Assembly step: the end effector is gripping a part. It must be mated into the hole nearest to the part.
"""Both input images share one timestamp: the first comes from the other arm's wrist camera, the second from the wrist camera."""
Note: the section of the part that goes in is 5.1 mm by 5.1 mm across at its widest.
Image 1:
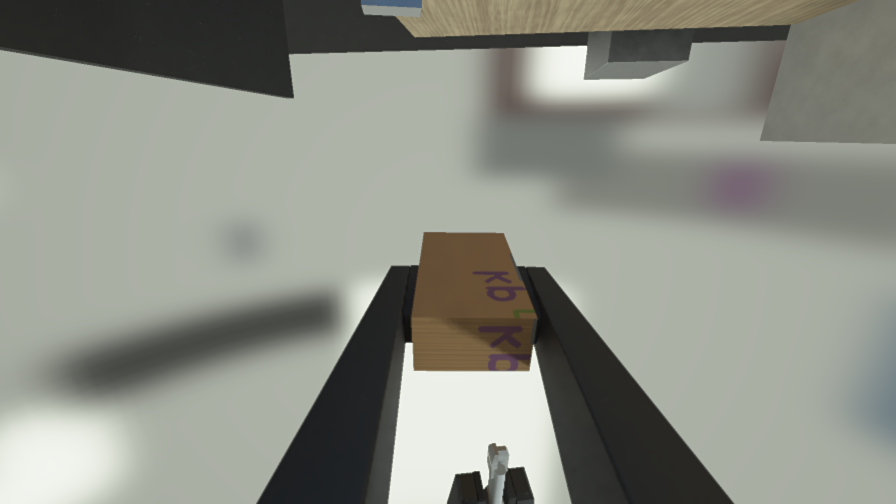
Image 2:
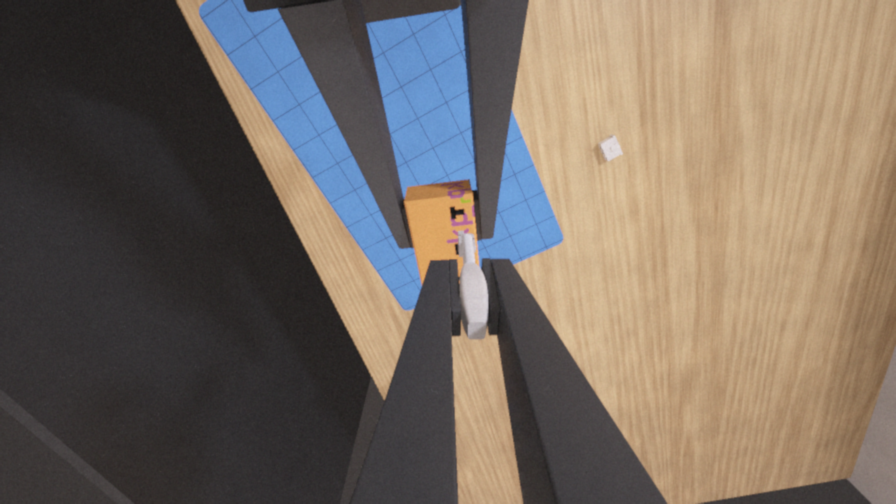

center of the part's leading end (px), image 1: (499, 448)
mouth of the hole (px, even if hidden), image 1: (496, 353)
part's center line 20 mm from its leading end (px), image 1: (494, 493)
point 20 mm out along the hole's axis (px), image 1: (491, 409)
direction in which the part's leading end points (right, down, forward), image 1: [0.02, -0.90, -0.43]
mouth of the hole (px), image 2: (457, 212)
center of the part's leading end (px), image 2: (465, 235)
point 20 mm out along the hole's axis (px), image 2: (459, 237)
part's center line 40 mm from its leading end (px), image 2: (475, 322)
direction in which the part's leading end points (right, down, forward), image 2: [-0.02, -0.54, 0.84]
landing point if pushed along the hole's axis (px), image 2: (461, 199)
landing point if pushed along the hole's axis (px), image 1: (508, 369)
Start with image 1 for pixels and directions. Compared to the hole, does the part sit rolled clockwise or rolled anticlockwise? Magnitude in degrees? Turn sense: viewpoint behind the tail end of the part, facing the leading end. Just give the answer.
clockwise, 6°
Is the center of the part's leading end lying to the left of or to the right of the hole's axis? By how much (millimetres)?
right, 3.4 mm
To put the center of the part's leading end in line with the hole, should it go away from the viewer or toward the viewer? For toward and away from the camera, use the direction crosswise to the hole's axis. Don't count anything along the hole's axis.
away
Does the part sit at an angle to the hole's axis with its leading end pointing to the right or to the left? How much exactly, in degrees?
0°
